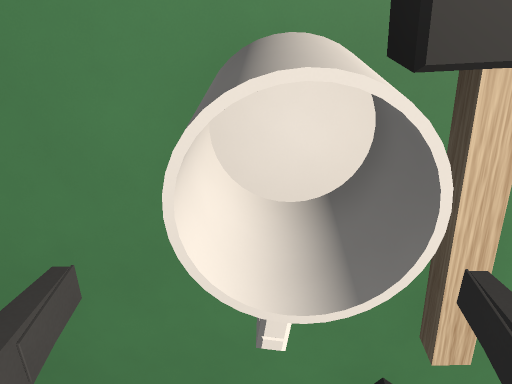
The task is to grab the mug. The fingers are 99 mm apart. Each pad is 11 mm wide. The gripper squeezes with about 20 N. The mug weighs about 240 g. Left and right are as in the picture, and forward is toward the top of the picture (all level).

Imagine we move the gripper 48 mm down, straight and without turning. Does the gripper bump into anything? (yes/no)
yes

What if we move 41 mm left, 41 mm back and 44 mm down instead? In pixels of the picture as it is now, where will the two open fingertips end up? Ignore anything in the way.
(39, 293) and (287, 296)

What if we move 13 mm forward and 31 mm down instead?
(110, 187) and (428, 189)

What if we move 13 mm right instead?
(126, 282) and (510, 287)

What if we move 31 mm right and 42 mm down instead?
(214, 207) and (502, 209)

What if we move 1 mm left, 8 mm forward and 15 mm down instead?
(90, 226) and (441, 229)

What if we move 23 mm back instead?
(93, 347) and (442, 352)

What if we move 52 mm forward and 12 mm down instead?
(58, 69) and (487, 68)
